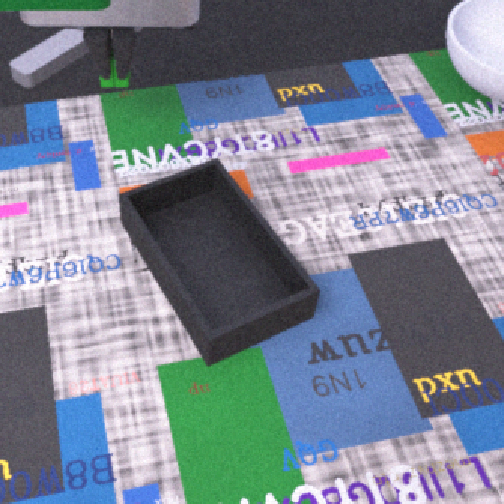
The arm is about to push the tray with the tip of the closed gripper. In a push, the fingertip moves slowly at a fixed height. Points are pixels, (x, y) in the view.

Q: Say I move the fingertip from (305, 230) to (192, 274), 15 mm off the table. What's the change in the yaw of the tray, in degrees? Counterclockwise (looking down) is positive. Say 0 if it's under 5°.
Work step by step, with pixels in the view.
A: In the view, it goes mostly left.
The center of mass is at (212, 258). Projected to the push's height, it's at (213, 251).
The push's line passes below the center of mass.
Pushing left, below the center of mass, turns it clockwise.
Answer: -35
